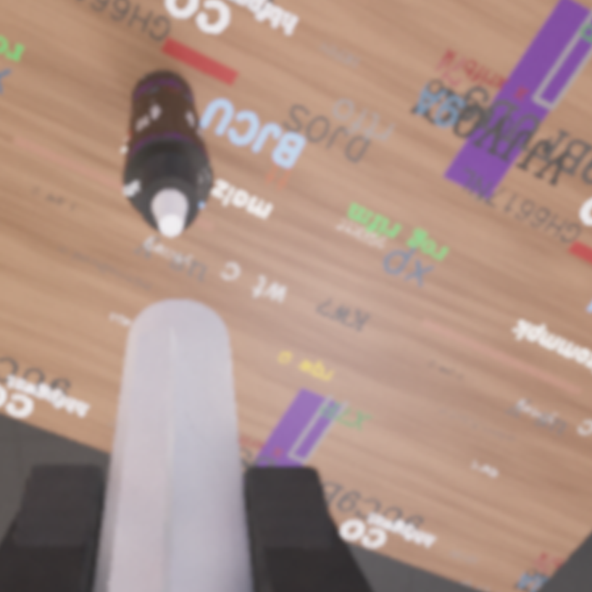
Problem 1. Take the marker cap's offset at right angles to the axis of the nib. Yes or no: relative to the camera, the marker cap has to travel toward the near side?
Yes

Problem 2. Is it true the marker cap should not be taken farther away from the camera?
Yes

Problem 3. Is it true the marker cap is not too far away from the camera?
No

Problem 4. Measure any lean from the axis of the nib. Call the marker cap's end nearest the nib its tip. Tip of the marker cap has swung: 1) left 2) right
2

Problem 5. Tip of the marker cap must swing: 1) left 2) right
1

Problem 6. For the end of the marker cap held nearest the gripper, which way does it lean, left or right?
left
